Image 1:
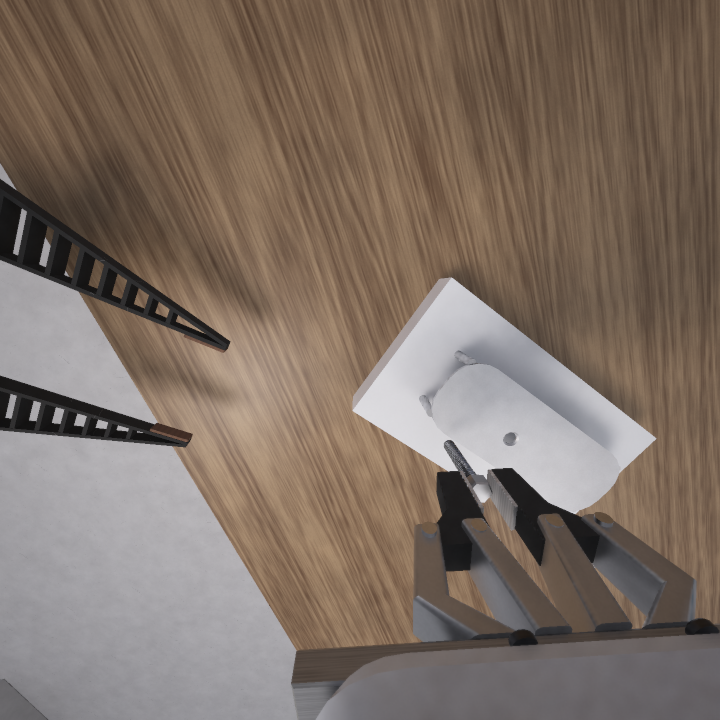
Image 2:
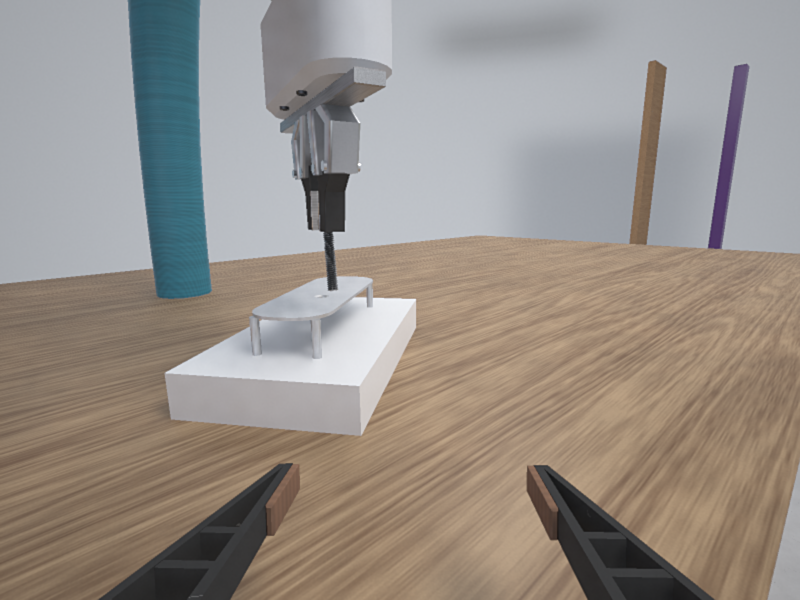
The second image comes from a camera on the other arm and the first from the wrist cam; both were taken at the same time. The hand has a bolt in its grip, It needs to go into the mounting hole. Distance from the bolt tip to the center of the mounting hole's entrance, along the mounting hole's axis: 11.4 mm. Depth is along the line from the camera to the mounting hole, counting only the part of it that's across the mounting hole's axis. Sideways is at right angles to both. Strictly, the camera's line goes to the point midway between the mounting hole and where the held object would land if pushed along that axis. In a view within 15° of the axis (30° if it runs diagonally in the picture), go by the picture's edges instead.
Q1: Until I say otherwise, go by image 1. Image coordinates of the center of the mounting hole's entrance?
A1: (511, 439)

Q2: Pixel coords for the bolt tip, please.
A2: (448, 444)

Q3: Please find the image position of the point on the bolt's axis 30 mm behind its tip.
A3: (471, 480)

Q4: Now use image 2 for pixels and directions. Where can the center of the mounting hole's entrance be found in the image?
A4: (321, 296)

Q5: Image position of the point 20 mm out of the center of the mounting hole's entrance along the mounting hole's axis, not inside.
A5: (320, 264)

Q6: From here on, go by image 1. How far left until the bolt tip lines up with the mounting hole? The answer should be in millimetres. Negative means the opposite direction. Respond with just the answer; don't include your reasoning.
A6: -28

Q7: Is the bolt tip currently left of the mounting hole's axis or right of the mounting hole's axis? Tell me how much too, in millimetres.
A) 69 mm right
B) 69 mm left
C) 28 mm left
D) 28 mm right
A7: C

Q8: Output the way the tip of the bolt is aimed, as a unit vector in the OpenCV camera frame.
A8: [-0.03, -0.24, 0.97]

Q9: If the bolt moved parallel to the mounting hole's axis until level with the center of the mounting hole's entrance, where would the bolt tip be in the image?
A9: (442, 433)

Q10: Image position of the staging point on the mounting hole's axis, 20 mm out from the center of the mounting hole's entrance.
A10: (532, 459)

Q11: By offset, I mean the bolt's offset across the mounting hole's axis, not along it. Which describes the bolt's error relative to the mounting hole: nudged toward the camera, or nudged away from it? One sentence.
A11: It's nudged toward the camera.

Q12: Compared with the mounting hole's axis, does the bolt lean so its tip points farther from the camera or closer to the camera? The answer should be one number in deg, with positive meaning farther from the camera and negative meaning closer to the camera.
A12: 1

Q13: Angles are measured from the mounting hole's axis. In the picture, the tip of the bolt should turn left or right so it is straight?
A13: right

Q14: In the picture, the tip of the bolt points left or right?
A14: left

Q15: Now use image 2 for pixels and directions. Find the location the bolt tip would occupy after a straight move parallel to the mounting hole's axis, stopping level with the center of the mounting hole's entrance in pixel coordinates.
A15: (333, 310)

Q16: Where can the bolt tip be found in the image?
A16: (332, 290)

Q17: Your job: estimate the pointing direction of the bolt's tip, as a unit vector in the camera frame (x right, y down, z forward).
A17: [0.05, 0.97, 0.23]

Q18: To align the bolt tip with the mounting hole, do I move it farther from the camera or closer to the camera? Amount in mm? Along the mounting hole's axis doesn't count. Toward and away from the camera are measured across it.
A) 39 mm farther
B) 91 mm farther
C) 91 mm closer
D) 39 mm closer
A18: A

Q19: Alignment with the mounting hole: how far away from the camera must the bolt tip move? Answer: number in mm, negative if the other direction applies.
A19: 39
